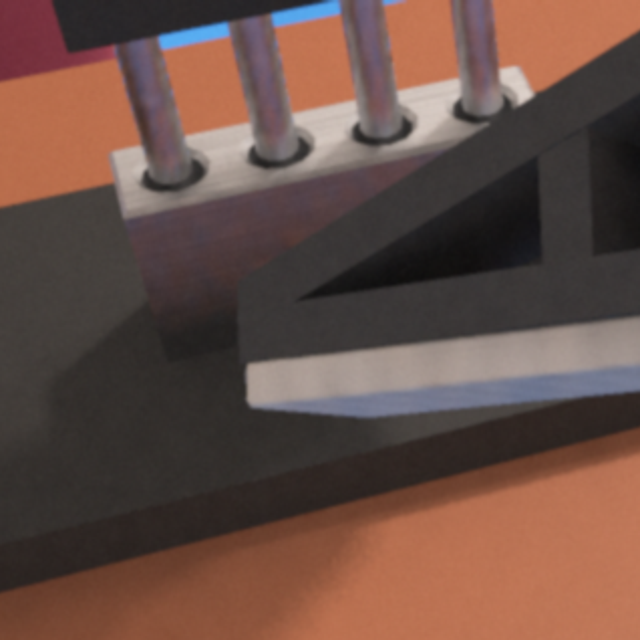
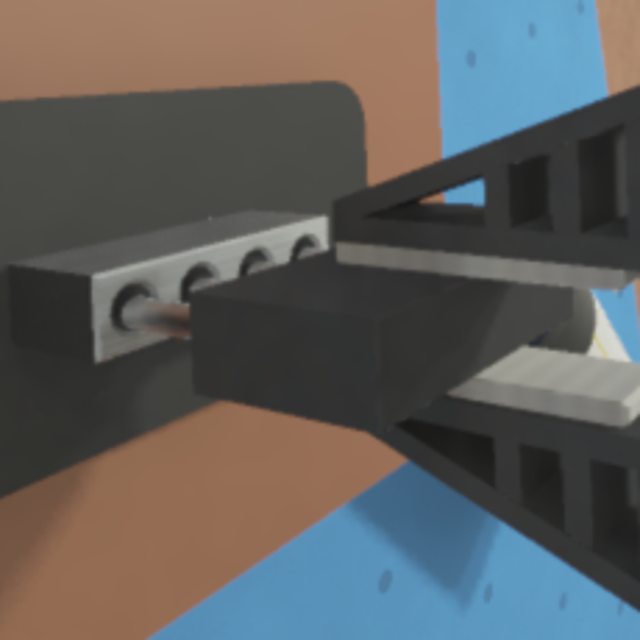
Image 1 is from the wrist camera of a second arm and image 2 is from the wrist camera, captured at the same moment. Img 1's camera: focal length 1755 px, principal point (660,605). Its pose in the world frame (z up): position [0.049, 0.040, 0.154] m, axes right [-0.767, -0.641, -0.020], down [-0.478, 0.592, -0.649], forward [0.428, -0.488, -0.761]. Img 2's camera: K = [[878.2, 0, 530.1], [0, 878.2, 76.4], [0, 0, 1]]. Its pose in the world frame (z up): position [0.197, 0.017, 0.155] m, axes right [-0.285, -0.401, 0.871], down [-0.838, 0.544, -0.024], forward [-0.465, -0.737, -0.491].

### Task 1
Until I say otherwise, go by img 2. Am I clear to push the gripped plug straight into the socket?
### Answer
Yes. It's lined up and straight, so guide it straight in.

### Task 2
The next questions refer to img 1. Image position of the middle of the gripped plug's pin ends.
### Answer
(329,136)

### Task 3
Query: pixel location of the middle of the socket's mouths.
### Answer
(329,135)

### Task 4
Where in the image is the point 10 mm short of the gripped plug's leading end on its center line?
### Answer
(307,16)

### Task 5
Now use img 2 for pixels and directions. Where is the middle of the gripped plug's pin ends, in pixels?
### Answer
(230,283)

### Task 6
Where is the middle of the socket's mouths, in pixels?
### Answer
(229,279)

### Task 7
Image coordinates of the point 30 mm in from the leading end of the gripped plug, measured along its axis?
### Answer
(453,312)

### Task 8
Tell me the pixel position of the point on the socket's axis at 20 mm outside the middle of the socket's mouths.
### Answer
(369,297)

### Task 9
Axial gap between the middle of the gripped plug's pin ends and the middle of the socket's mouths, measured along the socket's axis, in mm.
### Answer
0.2 mm

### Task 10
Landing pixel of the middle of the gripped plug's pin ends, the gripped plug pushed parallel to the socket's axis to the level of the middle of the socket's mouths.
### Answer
(229,283)

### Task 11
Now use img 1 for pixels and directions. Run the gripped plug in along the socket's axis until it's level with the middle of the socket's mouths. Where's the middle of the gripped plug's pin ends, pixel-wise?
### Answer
(330,138)
